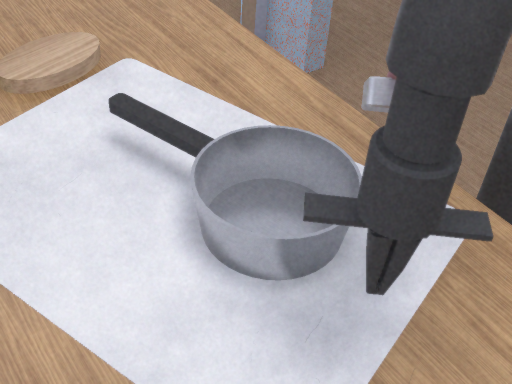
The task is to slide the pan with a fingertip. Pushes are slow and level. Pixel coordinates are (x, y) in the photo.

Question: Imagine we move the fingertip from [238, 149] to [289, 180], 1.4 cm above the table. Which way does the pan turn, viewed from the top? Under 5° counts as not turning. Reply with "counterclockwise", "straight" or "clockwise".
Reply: clockwise
